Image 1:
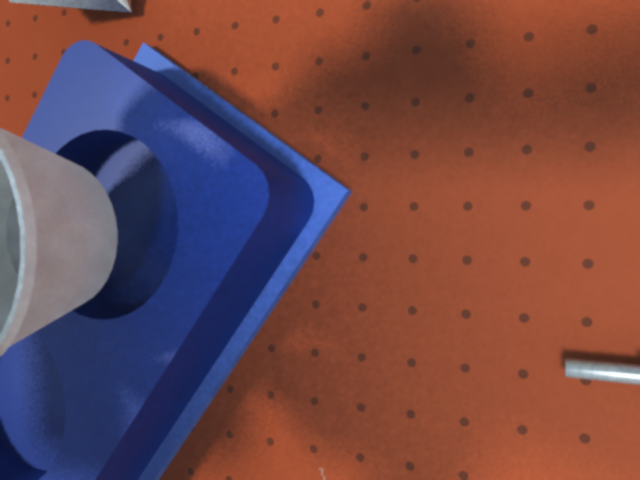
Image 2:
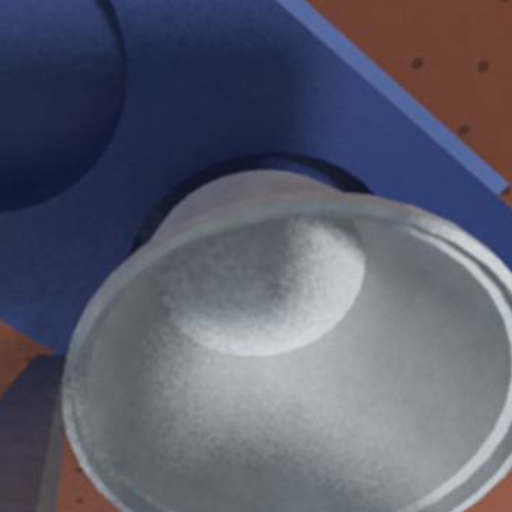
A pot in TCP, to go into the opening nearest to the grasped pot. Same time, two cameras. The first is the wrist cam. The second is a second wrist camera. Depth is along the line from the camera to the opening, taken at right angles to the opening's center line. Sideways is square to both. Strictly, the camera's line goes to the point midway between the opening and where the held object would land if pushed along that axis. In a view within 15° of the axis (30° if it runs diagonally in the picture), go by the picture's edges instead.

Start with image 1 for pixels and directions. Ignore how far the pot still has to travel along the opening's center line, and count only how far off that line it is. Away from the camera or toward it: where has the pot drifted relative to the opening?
Away from it

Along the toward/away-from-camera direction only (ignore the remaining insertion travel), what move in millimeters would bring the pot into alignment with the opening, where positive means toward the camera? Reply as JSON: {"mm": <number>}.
{"mm": 5.0}

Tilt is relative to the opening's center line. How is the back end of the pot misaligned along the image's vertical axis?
Tilted down

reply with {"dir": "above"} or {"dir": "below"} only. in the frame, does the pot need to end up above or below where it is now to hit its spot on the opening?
{"dir": "above"}

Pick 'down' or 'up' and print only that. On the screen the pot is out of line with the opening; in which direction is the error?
down
